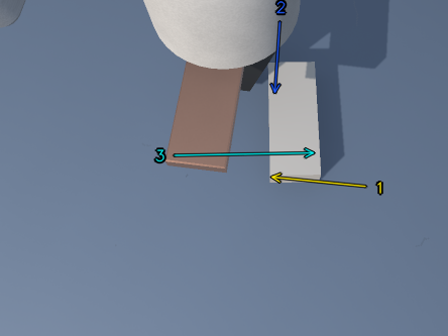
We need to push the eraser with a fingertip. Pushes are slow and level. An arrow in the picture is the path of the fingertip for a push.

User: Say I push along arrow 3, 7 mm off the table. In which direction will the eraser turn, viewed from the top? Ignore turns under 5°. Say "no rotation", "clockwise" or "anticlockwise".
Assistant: anticlockwise
